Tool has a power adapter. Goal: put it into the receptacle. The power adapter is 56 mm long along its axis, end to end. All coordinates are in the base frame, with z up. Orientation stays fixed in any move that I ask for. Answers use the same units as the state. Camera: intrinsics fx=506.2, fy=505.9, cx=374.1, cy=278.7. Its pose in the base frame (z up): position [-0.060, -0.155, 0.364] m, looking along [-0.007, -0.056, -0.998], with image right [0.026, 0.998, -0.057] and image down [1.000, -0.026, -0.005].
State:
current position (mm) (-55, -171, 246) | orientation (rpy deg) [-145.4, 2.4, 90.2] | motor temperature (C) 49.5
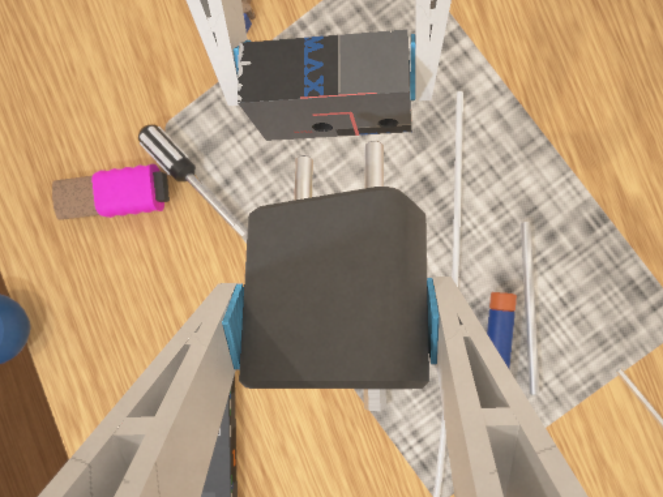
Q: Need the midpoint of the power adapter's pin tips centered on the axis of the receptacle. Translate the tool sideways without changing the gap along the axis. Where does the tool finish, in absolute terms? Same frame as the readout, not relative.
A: (-52, -169, 225)
